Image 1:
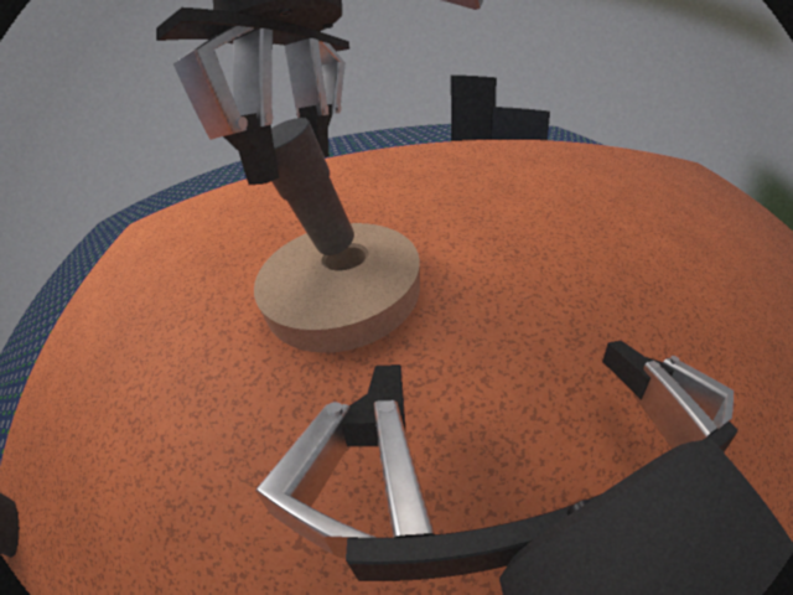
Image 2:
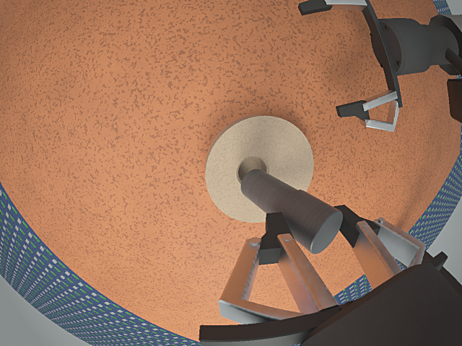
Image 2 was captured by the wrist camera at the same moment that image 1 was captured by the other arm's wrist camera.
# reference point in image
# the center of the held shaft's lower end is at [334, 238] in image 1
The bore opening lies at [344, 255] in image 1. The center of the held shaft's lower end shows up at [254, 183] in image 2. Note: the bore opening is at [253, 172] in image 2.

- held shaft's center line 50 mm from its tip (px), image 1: [302, 177]
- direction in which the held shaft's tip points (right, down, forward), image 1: [0.18, 0.48, 0.86]
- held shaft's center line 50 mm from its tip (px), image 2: [296, 211]
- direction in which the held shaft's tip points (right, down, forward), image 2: [-0.45, -0.32, 0.83]
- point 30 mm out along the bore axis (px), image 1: [335, 213]
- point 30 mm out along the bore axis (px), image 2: [263, 186]
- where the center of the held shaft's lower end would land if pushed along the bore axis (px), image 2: [250, 178]

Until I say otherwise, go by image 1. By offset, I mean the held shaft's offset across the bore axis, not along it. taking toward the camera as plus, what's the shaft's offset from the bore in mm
-5 mm

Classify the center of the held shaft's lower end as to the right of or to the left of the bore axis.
left

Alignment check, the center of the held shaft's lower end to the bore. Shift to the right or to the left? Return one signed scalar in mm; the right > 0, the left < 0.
4
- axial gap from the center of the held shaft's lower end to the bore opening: 11 mm

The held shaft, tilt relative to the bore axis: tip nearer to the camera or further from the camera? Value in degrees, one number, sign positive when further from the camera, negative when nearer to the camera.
15

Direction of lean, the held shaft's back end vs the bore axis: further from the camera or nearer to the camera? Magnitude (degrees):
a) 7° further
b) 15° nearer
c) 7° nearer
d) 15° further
b

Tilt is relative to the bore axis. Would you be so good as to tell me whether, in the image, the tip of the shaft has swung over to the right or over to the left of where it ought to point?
It has swung 11° over to the right.

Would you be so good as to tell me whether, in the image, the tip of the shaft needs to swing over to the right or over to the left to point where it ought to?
It needs to swing 11° over to the left.
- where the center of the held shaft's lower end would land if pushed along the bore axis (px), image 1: [338, 253]

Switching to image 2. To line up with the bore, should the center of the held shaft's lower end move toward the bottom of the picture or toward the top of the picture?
up

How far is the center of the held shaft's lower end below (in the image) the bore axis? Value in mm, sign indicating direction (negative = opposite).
6

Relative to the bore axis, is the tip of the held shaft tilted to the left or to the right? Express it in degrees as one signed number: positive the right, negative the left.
-19

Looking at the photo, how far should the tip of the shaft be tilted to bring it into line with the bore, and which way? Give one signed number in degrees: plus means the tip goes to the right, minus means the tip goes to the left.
19°
